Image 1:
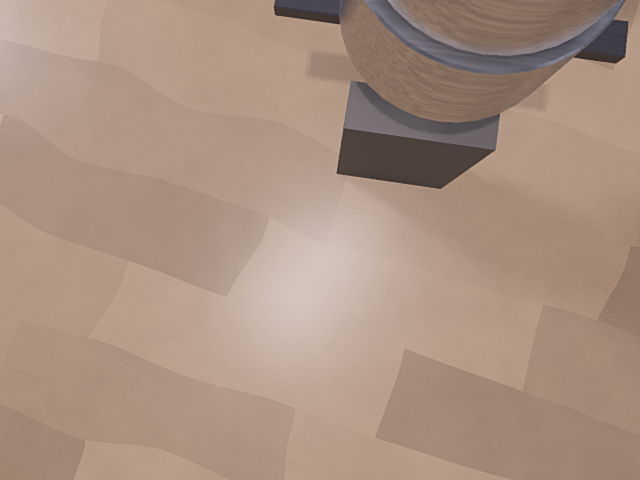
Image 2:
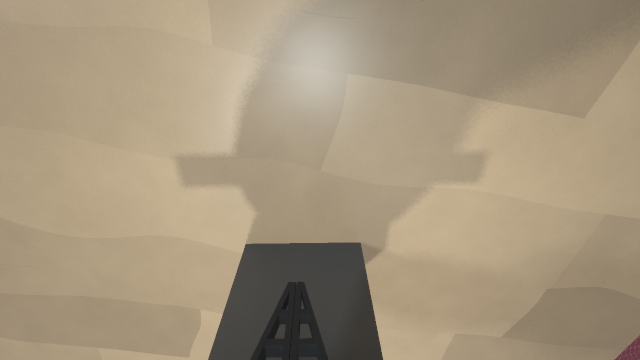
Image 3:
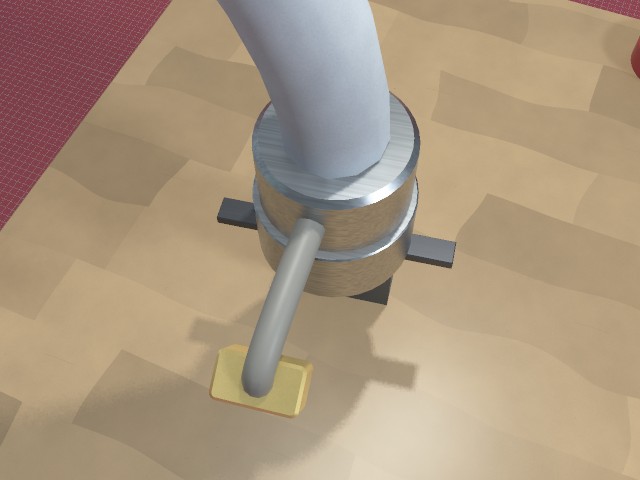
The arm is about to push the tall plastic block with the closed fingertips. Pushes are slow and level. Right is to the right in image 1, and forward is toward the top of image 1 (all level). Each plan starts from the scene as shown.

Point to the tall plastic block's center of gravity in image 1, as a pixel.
(403, 144)

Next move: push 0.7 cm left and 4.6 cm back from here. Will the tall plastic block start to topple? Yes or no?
Yes

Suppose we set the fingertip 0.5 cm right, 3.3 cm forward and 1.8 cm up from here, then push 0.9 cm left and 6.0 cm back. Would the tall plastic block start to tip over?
Yes.
